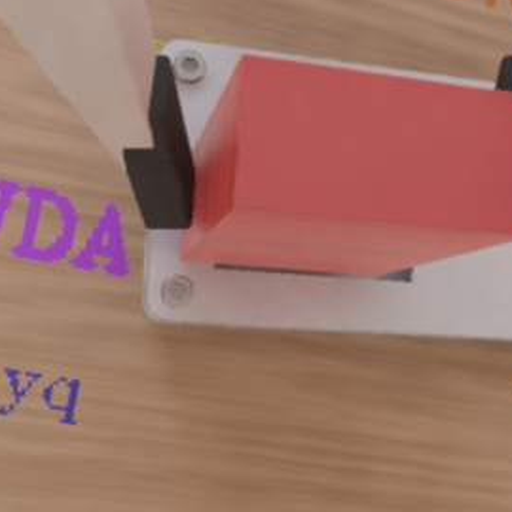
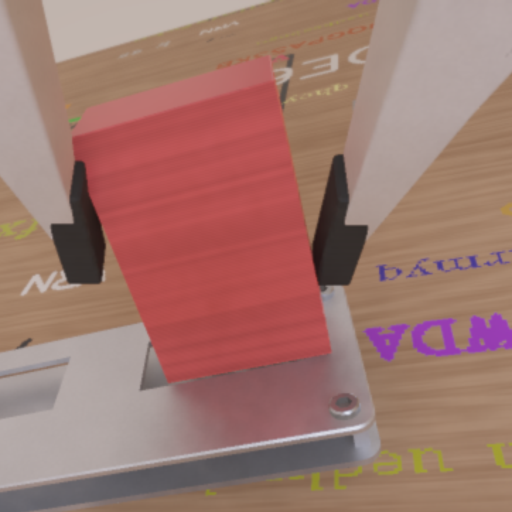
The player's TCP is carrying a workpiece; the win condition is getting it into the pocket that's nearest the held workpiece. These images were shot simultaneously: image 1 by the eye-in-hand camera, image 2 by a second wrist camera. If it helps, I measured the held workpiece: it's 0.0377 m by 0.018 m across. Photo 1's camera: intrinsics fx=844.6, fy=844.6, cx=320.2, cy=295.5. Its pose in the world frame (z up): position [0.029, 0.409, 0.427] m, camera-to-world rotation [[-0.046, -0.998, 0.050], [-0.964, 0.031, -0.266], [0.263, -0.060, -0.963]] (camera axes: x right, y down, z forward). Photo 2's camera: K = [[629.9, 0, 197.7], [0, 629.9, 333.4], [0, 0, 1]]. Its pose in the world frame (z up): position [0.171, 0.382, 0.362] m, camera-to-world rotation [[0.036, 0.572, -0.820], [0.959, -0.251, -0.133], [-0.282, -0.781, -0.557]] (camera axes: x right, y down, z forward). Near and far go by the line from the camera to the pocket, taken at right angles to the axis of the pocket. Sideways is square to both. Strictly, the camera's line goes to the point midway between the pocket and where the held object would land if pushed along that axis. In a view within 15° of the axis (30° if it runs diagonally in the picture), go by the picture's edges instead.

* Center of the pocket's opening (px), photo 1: [318, 225]
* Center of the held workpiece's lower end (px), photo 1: [284, 220]
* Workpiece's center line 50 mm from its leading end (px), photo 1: [368, 164]
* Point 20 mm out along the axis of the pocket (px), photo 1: [349, 208]
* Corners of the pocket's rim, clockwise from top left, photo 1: [219, 165], [415, 185], [412, 282], [213, 268]
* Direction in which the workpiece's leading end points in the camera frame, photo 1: [-0.26, 0.06, 0.96]
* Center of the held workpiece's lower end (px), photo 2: [247, 344]
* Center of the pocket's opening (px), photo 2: [220, 350]
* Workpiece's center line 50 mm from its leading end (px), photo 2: [186, 144]
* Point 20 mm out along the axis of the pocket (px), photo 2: [196, 280]
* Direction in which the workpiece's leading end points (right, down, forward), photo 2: [0.28, 0.78, 0.56]
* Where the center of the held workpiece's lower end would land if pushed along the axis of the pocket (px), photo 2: [248, 345]
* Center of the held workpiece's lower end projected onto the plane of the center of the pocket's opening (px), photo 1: [283, 220]
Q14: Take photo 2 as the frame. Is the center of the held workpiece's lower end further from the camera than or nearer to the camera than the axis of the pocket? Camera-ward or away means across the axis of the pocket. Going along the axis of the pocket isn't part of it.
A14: Nearer
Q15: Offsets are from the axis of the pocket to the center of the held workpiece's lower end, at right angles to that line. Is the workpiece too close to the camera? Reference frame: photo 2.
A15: Yes.
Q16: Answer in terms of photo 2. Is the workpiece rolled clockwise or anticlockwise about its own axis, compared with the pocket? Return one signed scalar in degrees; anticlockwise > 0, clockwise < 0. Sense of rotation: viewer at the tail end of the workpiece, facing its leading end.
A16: -0.5
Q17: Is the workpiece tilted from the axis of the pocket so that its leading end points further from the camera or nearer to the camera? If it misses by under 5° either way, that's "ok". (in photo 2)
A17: ok
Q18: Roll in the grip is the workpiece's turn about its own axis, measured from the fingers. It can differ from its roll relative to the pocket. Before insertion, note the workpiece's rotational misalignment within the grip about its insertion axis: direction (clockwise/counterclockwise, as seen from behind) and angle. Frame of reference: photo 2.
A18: Clockwise, 2.6°
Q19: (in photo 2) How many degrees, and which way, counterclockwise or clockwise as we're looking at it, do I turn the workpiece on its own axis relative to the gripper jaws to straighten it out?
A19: 2.6 degrees counterclockwise
